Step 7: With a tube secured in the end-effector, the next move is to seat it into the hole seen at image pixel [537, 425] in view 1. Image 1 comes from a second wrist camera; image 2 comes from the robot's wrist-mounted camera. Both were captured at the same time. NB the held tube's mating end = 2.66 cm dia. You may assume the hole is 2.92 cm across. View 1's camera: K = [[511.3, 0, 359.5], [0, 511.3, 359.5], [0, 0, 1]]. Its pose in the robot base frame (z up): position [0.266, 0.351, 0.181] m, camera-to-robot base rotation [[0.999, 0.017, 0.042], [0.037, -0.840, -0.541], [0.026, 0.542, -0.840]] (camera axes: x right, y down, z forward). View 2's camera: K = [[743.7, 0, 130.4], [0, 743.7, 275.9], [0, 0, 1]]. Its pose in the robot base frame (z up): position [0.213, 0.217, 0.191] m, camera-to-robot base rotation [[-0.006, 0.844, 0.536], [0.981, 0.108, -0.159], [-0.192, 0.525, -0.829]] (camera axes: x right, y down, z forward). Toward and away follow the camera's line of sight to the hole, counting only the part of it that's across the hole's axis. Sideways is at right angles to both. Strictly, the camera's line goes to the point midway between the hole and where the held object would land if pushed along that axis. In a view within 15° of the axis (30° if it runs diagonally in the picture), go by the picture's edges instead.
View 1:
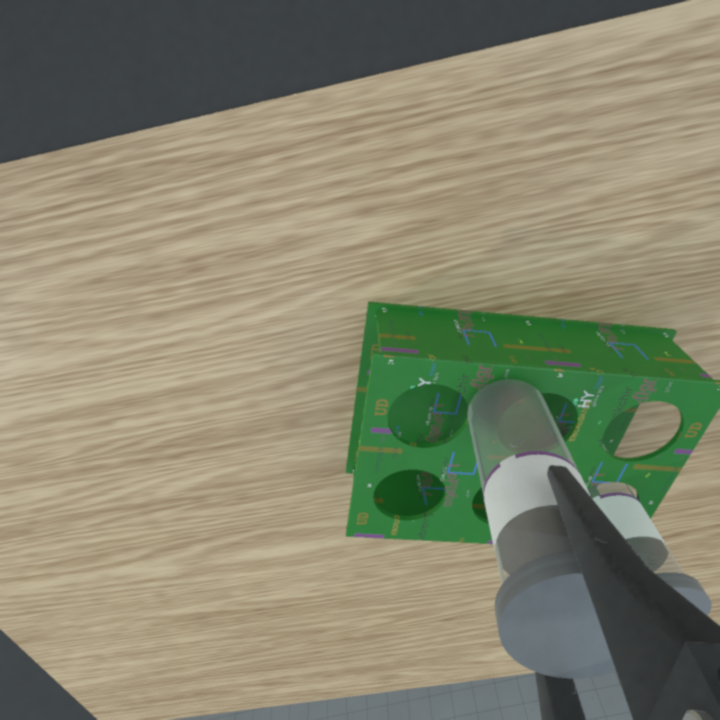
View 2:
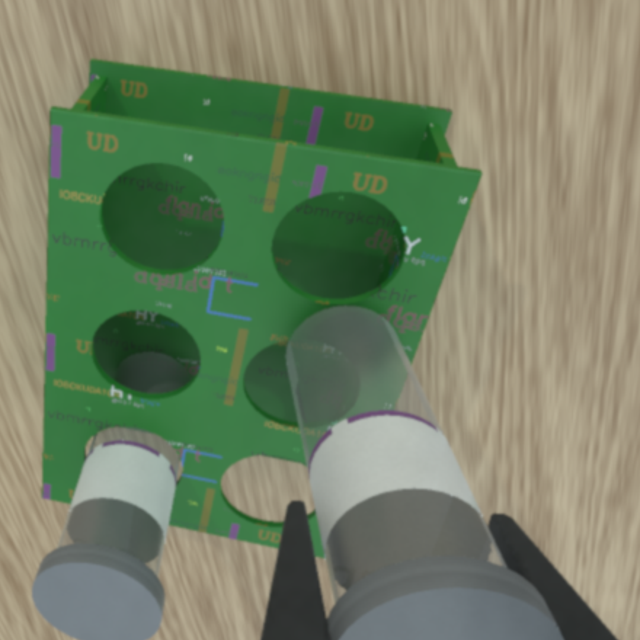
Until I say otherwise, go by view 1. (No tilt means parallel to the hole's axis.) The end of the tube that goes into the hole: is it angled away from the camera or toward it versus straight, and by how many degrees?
Away from the camera, 9°

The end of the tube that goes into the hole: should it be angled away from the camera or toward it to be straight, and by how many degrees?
Toward the camera, 9°

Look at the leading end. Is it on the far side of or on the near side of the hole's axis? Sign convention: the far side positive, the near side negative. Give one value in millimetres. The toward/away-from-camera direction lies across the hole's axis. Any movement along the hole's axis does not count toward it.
-13.8
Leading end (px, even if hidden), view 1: [505, 411]
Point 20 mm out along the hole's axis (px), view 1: [556, 464]
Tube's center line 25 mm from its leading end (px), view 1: [520, 454]
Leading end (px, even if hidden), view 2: [341, 352]
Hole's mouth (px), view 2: [300, 385]
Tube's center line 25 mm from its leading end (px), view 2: [362, 415]
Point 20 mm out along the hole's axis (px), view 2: [300, 441]
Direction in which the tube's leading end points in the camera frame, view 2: [0.08, -0.44, 0.89]
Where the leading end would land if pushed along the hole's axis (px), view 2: [341, 346]
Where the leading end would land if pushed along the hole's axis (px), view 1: [504, 407]

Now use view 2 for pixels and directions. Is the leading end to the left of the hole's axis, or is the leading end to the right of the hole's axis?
Right

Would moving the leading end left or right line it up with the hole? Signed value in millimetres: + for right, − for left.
-10.1
